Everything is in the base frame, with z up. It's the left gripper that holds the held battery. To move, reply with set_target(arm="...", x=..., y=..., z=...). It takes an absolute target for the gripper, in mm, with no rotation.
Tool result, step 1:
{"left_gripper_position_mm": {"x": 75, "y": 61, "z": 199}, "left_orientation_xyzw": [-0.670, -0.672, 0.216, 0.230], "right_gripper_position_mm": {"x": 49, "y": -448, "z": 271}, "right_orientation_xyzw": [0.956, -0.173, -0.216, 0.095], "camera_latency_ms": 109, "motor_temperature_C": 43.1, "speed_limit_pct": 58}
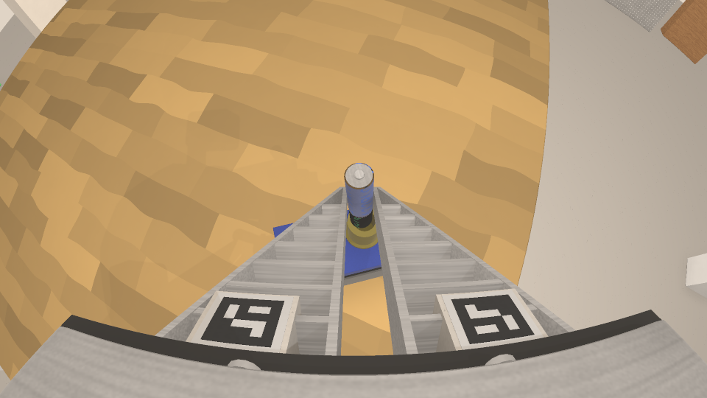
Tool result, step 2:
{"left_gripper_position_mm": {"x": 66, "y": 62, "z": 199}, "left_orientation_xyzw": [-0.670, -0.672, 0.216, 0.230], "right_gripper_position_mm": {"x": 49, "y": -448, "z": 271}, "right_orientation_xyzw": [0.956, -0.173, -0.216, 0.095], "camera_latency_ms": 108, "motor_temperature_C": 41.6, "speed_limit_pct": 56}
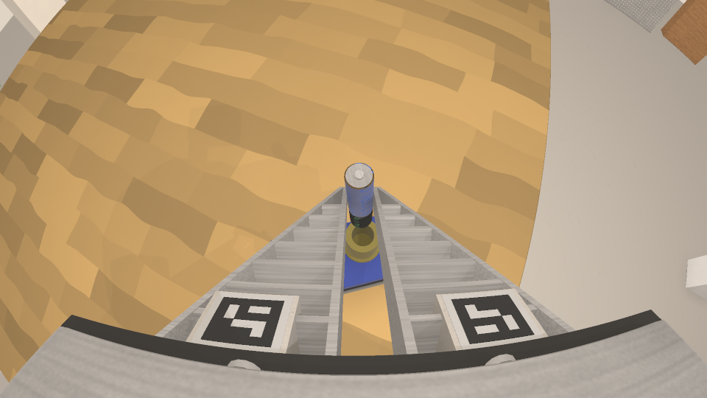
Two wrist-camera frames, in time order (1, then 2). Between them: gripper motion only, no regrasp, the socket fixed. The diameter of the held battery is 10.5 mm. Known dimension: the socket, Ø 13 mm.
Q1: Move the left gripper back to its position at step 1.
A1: set_target(arm="left", x=75, y=61, z=199)
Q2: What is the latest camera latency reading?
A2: 108 ms
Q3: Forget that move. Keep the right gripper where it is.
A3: set_target(arm="right", x=49, y=-448, z=271)
